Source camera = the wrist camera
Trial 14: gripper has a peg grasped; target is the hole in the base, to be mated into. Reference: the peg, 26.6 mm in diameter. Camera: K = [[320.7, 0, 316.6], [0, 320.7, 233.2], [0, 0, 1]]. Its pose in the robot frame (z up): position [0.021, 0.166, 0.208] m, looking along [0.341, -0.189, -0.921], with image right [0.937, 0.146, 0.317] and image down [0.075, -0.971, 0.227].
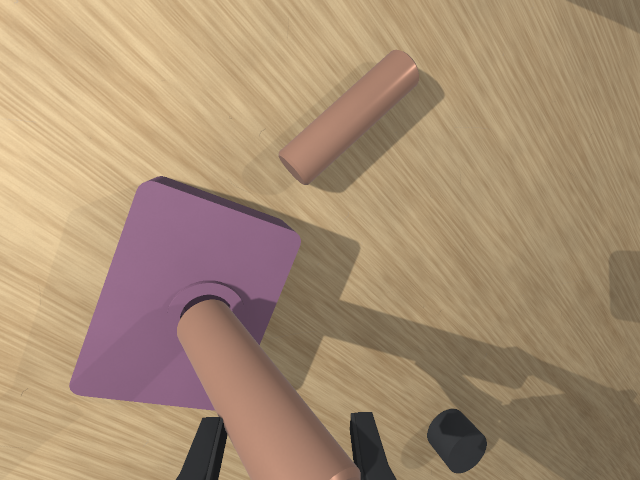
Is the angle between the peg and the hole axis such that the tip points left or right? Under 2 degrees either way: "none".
Left
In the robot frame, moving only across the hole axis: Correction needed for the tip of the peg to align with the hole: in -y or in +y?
-y
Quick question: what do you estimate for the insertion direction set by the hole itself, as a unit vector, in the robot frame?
[0.00, 0.00, -1.00]
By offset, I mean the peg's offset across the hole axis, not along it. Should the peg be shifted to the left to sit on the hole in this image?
No
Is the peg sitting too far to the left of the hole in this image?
Yes
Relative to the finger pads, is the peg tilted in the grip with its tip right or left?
Left
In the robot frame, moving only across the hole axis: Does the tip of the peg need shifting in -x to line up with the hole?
No
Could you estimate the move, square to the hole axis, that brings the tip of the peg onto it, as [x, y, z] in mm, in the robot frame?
[1.8, -3.9, 0.0]
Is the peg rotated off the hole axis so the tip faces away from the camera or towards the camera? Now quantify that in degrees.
Towards, 8.4 degrees
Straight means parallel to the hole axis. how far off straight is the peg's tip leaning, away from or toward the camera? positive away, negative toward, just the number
-8.4°
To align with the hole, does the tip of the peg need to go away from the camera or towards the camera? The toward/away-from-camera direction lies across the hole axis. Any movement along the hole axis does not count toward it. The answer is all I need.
Away
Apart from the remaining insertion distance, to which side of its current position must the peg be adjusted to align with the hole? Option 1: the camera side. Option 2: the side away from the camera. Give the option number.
2
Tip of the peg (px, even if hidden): [203, 321]
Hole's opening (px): [207, 318]
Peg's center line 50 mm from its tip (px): [250, 392]
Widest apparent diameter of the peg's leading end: 51 px
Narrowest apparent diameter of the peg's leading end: 36 px
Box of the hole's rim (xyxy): [179, 294, 233, 341]
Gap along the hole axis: 11.4 mm
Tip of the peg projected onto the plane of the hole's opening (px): [204, 311]
